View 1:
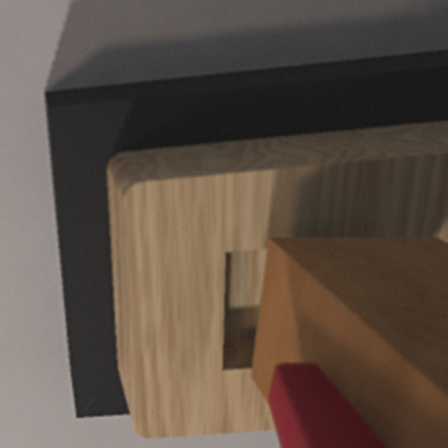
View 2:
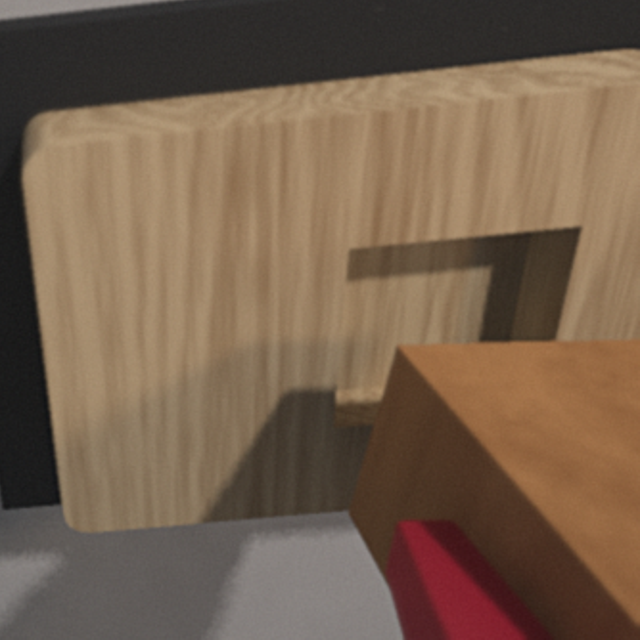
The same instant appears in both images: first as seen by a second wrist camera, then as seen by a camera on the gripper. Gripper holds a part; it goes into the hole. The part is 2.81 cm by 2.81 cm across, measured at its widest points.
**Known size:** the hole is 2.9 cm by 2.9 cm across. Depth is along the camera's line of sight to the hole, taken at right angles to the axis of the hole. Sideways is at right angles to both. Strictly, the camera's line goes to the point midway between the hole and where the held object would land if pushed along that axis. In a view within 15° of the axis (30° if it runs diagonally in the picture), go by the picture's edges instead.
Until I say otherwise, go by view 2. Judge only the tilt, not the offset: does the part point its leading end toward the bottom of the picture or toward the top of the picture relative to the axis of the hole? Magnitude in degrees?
up, 2 degrees
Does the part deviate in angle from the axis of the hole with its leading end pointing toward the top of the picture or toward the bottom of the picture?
up
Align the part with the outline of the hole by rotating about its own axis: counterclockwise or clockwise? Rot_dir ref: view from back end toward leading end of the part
counterclockwise
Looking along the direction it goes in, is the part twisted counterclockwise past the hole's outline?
No.
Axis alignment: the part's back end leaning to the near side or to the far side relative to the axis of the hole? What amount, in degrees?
far side, 3 degrees
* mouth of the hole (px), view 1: (296, 308)
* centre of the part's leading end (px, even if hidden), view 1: (337, 308)
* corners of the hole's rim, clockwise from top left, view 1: (225, 252), (378, 238), (361, 360), (222, 370)
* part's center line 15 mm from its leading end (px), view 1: (409, 374)
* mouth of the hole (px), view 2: (449, 333)
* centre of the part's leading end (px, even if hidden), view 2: (479, 429)
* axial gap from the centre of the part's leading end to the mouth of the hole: 9.4 mm
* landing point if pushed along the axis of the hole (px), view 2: (433, 379)
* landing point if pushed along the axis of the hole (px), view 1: (305, 275)
